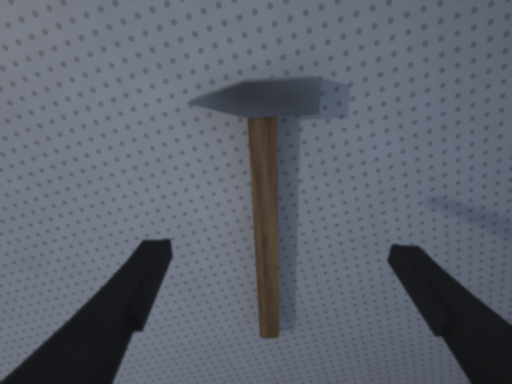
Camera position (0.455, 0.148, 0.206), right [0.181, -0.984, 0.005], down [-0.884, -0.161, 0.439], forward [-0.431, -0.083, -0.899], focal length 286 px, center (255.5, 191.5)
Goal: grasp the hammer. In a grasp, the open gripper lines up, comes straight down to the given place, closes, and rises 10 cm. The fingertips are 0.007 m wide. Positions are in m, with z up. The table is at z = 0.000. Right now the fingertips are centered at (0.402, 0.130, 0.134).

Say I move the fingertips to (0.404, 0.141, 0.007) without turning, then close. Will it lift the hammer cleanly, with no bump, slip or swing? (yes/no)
yes

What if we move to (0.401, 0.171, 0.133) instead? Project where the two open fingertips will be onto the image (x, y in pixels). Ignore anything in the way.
(36, 229) and (260, 234)

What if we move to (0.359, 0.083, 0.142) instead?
(288, 371) and (472, 374)

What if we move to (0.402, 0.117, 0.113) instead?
(220, 219) and (397, 223)

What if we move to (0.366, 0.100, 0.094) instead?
(249, 262) and (384, 265)

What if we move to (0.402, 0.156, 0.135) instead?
(83, 238) and (309, 243)

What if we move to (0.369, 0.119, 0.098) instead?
(211, 259) and (352, 262)

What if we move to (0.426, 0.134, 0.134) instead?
(161, 175) and (406, 182)

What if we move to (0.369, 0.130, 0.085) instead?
(193, 239) and (325, 242)
